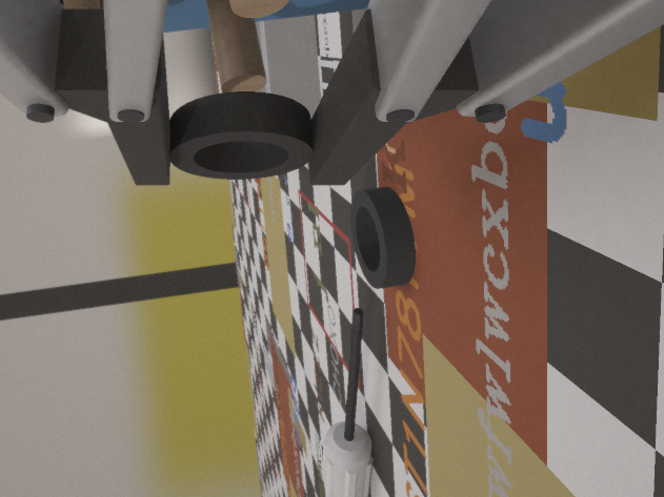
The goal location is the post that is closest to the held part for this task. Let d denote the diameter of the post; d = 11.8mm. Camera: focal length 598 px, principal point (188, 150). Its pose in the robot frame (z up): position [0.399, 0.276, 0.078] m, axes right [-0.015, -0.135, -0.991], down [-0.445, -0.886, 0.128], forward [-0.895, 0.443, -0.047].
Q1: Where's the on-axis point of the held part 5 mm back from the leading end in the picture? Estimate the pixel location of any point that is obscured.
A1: (240, 139)
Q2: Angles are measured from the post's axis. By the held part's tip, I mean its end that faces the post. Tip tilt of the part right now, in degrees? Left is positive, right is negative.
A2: -7.7°
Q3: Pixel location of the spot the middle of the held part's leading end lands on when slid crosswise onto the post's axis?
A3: (250, 119)
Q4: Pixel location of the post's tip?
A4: (244, 85)
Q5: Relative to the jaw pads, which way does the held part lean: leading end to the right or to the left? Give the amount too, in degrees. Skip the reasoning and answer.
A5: 0.0°
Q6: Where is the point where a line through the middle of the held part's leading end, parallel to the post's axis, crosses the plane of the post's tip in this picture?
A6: (233, 87)
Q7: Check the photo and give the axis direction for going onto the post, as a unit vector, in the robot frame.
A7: [0.11, 0.99, 0.00]
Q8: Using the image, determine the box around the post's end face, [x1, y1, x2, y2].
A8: [221, 74, 266, 95]
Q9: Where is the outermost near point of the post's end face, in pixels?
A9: (242, 75)
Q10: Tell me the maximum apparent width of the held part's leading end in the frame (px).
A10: 140
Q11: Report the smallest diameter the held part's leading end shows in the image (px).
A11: 55
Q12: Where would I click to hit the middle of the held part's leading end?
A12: (239, 121)
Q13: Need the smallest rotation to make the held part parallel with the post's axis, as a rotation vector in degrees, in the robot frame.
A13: [8, -1, 0]
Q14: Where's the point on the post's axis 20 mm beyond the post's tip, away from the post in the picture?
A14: (257, 158)
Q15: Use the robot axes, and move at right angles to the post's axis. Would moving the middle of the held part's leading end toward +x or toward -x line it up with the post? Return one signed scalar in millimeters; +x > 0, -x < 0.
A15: +0.3
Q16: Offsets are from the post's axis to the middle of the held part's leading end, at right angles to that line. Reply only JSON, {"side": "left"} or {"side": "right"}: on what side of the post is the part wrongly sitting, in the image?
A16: {"side": "left"}
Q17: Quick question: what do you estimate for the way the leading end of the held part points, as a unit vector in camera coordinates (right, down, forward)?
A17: [0.00, -0.94, 0.35]
